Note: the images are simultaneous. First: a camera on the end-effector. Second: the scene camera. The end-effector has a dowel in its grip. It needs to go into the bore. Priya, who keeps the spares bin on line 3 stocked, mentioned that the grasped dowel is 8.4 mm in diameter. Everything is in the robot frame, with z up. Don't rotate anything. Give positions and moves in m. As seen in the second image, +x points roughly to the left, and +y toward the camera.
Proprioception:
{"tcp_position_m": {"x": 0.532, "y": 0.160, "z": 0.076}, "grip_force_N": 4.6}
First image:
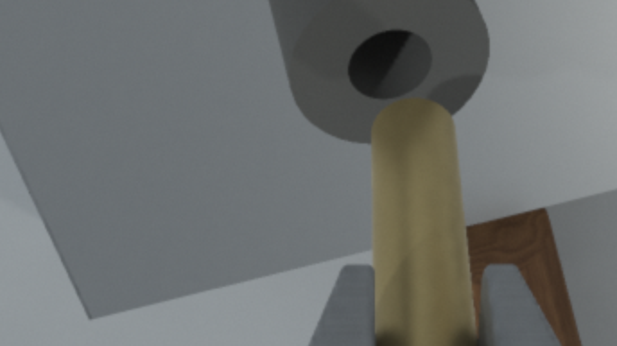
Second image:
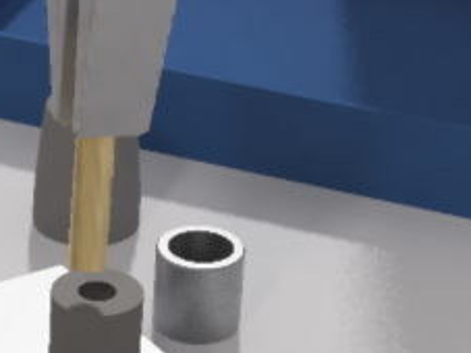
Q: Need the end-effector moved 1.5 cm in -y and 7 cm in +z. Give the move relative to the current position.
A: {"x": 0.000, "y": -0.015, "z": 0.070}

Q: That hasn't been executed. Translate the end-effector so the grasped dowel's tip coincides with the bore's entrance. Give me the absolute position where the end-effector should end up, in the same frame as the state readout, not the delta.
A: {"x": 0.529, "y": 0.158, "z": 0.069}
